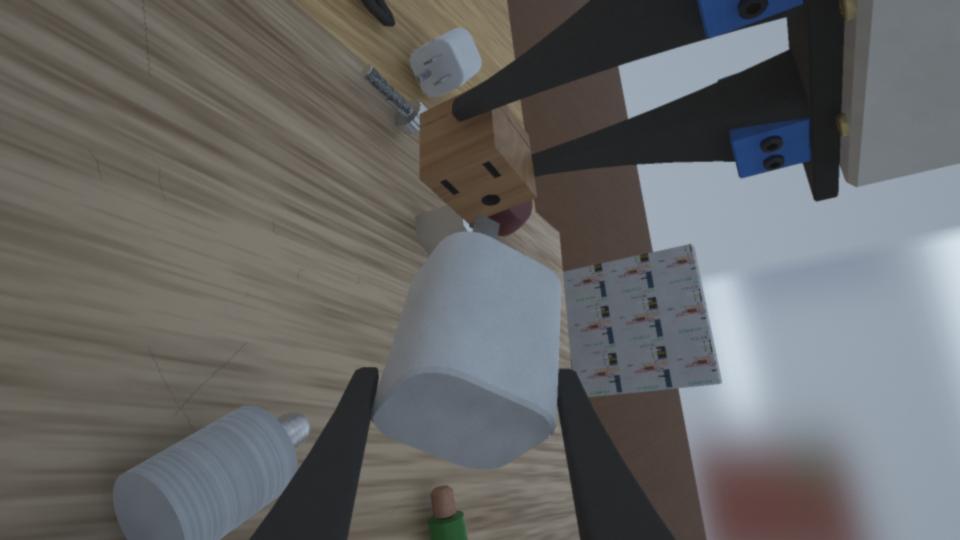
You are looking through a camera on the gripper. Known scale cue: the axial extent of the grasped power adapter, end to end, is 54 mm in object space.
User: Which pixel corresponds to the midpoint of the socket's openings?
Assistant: (480, 189)

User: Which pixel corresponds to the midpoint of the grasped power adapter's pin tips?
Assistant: (492, 243)

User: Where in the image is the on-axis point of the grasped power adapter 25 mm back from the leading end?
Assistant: (479, 314)

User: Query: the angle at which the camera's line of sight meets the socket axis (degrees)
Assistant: 52

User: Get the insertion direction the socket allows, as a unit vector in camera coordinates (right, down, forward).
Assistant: [-0.06, -0.87, 0.49]

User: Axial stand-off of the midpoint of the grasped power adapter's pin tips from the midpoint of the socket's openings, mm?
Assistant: 13 mm

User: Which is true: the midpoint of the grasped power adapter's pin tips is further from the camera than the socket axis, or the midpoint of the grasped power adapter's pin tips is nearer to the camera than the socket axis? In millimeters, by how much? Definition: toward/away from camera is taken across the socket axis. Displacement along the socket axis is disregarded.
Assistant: 7 mm further

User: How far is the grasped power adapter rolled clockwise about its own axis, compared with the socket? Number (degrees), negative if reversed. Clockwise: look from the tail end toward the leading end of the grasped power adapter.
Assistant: -31

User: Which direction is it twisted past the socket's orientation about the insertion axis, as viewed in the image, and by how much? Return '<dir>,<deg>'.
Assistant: counterclockwise,31

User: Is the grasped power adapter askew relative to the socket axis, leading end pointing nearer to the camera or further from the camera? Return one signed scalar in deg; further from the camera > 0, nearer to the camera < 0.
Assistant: 17

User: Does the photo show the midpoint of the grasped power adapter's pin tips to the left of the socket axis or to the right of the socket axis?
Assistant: right

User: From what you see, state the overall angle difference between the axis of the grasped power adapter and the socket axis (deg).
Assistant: 19
